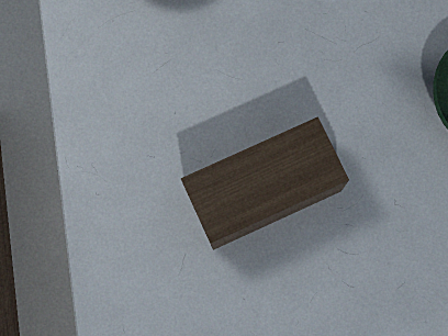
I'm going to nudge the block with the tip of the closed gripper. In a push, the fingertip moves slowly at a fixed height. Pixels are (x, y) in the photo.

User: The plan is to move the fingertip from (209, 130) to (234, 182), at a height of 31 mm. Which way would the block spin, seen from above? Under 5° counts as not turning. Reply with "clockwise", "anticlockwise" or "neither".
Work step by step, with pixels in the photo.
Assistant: In the photo, it goes mostly down.
The center of mass is at (264, 185).
The push's line passes left of the center of mass.
Pushing down, left of the center of mass, turns it counterclockwise.
Answer: anticlockwise
